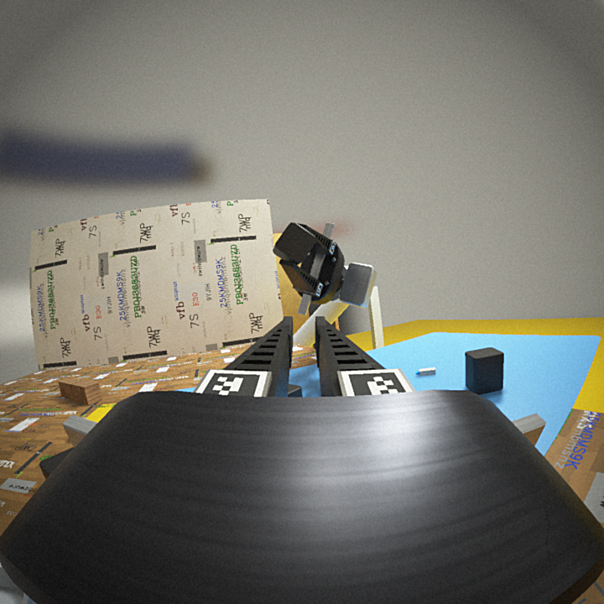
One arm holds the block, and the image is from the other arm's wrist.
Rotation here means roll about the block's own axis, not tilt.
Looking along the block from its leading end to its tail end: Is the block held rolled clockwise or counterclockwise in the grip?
clockwise

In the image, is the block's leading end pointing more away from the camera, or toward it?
toward
